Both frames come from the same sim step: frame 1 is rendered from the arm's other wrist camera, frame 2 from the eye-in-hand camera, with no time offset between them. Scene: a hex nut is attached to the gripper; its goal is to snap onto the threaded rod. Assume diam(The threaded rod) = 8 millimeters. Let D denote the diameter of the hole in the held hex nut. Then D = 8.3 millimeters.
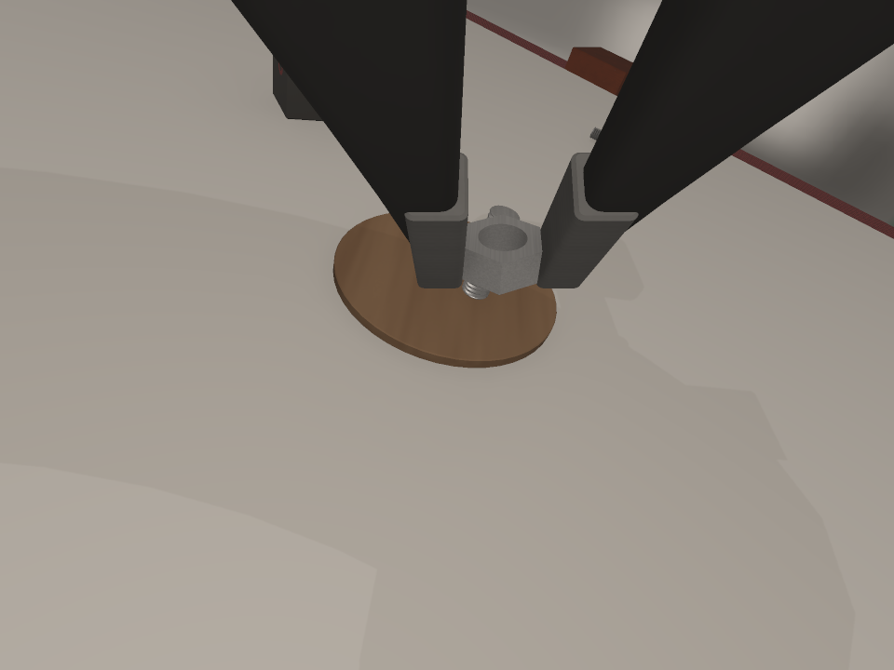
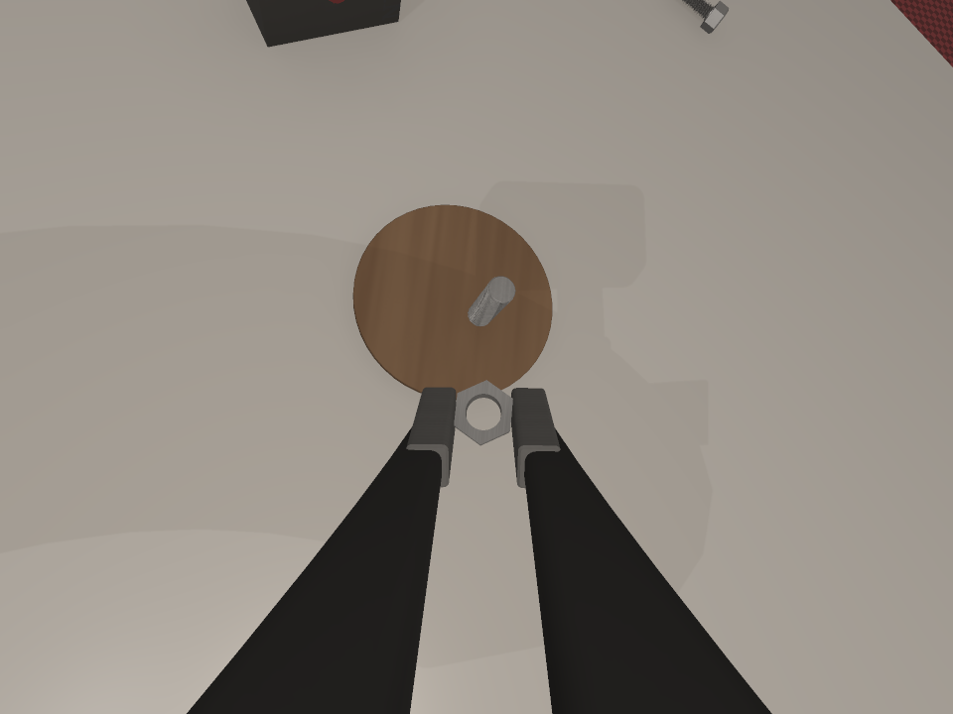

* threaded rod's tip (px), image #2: (502, 289)
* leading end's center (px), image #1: (499, 269)
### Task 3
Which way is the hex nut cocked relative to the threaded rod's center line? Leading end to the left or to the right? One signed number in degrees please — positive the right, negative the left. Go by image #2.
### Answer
15
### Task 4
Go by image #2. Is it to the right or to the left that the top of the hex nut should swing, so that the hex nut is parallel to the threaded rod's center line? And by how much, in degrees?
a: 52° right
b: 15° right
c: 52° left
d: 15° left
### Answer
b
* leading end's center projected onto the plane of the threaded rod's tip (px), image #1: (486, 301)
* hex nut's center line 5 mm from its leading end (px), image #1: (501, 246)
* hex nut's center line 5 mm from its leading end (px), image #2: (483, 412)
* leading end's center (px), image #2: (483, 414)
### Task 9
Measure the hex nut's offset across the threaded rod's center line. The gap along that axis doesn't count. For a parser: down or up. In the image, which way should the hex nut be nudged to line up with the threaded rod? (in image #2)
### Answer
up
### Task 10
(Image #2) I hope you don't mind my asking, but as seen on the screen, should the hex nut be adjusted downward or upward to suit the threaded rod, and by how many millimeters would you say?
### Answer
Upward, 35.2 mm
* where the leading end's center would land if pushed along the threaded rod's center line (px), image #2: (475, 417)
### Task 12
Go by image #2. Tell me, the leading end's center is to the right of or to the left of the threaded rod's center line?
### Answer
left
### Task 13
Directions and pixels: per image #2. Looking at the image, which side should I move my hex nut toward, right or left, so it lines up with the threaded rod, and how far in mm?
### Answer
Right, 7.4 mm
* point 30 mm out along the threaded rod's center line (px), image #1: (555, 85)
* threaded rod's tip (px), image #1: (505, 213)
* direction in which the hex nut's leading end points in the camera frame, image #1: [0.00, 0.71, 0.70]
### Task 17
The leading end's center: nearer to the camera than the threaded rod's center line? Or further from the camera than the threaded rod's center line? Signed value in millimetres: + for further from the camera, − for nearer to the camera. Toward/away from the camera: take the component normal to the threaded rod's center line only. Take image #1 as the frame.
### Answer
-35.8
